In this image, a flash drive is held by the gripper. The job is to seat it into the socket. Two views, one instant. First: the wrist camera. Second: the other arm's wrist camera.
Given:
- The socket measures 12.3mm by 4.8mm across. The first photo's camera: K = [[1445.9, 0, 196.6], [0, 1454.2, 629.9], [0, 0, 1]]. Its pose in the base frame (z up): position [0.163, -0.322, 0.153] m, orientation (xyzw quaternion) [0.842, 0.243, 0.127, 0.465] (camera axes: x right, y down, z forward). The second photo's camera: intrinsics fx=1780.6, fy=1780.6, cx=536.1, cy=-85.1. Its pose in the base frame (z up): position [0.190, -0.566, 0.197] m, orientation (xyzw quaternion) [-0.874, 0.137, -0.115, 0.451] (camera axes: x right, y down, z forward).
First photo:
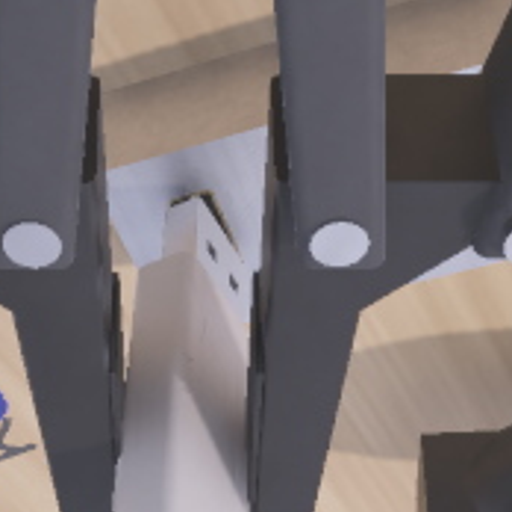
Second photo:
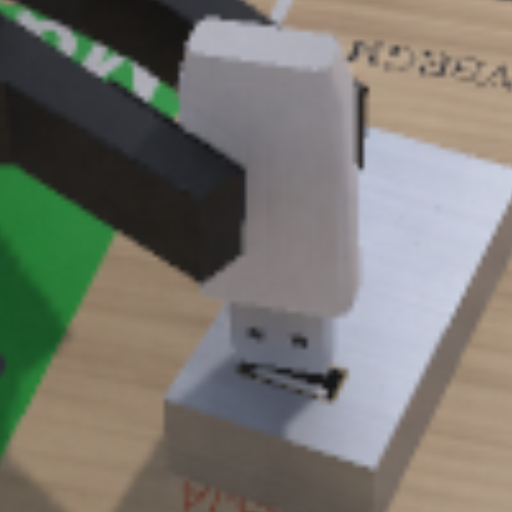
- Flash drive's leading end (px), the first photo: (207, 239)
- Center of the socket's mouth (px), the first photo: (207, 236)
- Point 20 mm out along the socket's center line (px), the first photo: (205, 366)
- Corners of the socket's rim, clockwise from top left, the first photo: (169, 202), (209, 191), (243, 269), (205, 279)
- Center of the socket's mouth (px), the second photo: (292, 371)
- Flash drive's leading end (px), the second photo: (284, 354)
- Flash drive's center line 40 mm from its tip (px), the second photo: (267, 110)
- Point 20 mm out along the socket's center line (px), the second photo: (292, 255)
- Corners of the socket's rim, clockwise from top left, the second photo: (255, 343), (346, 372), (331, 401), (238, 371)
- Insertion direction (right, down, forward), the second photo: [-0.08, 0.82, 0.57]
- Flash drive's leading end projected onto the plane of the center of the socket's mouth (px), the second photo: (284, 365)
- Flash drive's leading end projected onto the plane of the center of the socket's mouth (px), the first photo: (207, 227)
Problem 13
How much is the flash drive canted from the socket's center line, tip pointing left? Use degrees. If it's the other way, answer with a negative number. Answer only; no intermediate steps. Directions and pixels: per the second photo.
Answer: -2
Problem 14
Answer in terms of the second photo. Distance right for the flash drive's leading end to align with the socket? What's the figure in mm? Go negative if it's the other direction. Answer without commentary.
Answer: +1
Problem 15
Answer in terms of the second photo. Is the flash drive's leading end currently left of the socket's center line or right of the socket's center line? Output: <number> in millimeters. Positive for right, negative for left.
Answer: -1
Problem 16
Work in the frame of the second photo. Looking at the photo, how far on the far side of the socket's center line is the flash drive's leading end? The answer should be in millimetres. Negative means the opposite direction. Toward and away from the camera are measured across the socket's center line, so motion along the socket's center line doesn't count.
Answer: +1
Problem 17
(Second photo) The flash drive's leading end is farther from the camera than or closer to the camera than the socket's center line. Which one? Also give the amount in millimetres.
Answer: Farther, 1 mm
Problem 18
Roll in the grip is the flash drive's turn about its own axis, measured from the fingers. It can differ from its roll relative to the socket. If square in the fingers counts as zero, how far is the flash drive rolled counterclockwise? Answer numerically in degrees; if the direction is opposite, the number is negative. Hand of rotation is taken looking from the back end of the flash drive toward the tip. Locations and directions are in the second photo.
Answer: +29
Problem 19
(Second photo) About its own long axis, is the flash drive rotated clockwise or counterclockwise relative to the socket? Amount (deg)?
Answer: Counterclockwise, 9°
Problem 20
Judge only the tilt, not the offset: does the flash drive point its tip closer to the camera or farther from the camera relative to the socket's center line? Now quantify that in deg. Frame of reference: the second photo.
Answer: Farther, 1°
